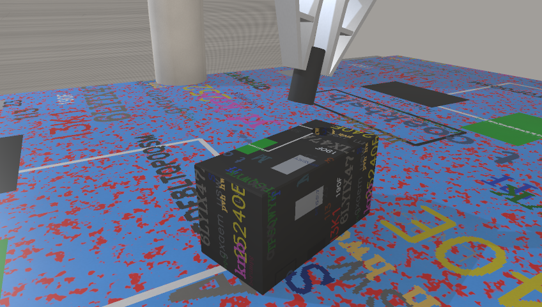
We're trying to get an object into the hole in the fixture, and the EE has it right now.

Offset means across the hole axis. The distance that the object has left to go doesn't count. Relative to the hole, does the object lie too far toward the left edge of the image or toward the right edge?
It lies too far toward the left edge.
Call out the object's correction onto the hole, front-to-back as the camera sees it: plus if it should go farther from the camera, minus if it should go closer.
+11.3 mm
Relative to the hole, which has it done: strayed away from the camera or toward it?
toward
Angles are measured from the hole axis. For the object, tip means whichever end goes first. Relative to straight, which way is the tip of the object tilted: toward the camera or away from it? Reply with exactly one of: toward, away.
toward
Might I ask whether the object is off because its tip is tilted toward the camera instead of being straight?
Yes
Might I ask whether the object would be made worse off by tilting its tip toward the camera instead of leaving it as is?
Yes
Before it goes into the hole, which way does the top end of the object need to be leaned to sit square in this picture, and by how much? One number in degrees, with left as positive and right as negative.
10°
